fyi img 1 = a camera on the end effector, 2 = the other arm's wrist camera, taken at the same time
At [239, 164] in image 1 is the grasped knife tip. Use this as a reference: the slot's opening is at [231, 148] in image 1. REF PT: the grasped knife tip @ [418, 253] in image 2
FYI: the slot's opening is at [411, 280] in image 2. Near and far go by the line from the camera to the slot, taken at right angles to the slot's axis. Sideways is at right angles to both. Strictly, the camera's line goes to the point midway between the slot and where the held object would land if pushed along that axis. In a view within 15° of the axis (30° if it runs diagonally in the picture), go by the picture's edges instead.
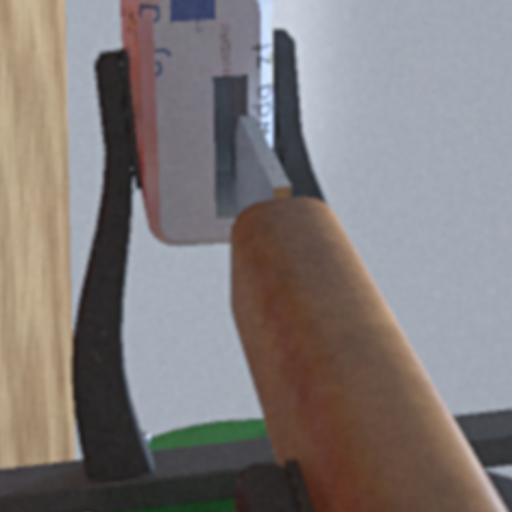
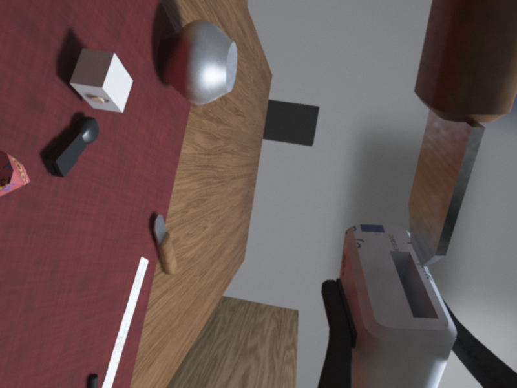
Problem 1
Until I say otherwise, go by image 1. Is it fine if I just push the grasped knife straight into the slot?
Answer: Yes. It's lined up and straight, so slide it straight in.
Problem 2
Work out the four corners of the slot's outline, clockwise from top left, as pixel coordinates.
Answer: [212, 76], [248, 74], [249, 217], [215, 219]
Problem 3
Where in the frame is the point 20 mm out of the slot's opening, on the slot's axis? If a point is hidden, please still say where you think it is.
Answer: [251, 193]
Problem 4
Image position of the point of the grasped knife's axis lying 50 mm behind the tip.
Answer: [302, 310]
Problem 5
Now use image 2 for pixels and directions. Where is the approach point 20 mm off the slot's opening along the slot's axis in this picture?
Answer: [428, 216]
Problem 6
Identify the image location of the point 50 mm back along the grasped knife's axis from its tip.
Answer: [474, 37]
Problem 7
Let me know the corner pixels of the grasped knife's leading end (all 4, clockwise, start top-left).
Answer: [410, 242], [414, 242], [426, 266], [421, 266]
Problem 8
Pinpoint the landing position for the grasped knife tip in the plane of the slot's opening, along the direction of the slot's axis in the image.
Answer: [411, 280]
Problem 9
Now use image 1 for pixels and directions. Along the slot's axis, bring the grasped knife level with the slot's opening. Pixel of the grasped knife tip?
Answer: [231, 146]
